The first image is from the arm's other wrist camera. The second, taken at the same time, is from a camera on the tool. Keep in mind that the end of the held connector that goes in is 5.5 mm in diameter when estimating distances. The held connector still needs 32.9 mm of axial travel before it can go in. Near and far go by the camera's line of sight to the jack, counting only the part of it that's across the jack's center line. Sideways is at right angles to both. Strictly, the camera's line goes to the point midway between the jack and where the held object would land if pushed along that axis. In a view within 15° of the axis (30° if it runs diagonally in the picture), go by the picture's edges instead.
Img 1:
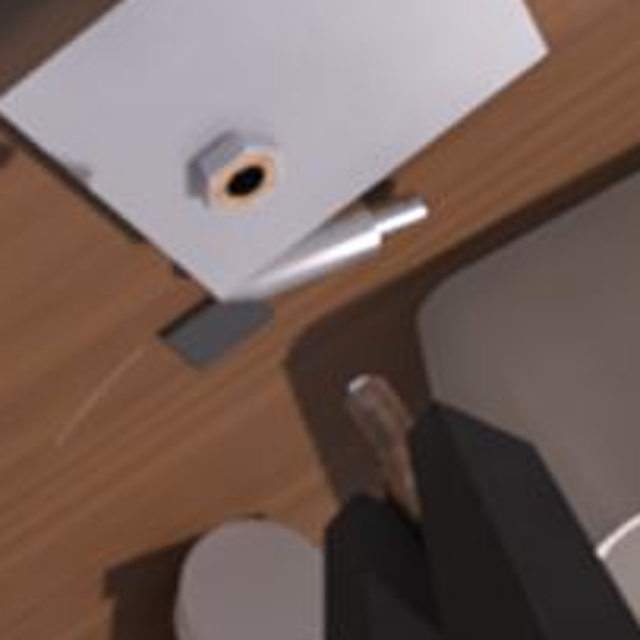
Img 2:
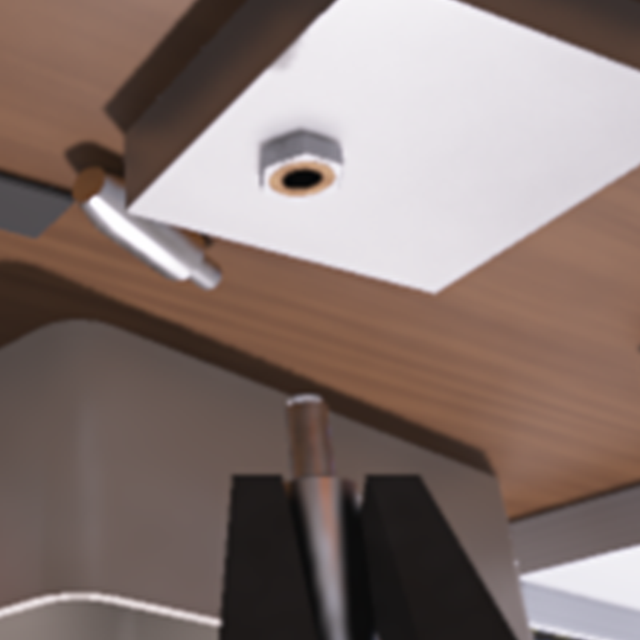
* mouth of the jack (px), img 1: (245, 181)
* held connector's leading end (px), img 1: (360, 387)
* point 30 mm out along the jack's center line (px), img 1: (354, 349)
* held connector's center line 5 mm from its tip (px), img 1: (384, 420)
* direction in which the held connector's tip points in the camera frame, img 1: [-0.46, -0.62, 0.64]
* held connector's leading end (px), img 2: (304, 400)
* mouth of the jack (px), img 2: (302, 179)
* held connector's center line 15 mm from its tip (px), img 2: (318, 520)
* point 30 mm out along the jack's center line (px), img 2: (328, 374)
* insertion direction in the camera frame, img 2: [-0.01, -0.82, 0.57]
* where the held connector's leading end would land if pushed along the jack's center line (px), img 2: (279, 184)
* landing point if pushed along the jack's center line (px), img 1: (241, 199)

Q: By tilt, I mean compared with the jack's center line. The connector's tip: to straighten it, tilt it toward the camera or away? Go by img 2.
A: Away, by 4°.

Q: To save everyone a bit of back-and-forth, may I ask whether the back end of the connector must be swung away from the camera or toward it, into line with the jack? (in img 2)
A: Toward

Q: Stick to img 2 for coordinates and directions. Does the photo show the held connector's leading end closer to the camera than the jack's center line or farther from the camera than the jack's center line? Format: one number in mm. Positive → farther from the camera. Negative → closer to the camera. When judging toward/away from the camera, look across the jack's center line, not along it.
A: 0.7

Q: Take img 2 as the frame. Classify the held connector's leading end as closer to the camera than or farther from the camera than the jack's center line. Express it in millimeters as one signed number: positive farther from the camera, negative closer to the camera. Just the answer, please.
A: 0.7

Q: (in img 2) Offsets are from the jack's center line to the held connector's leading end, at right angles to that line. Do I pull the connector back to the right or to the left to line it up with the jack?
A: right
